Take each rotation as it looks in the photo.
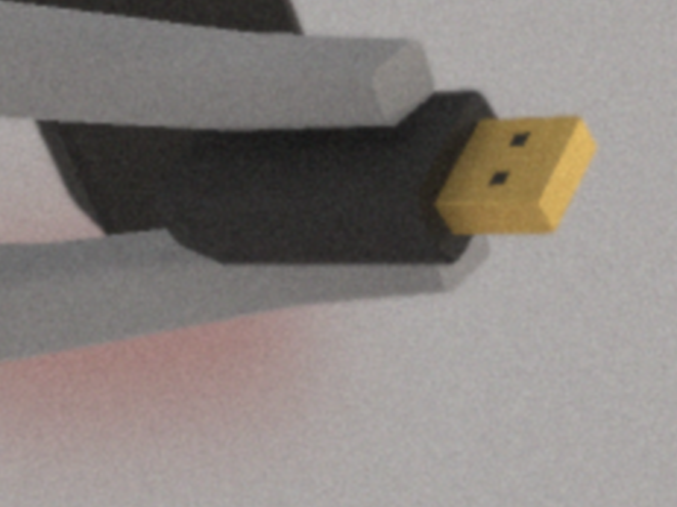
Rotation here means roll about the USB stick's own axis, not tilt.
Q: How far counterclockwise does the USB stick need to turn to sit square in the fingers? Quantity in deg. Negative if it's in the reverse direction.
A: -18

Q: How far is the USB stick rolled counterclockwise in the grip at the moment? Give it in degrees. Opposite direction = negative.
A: 18
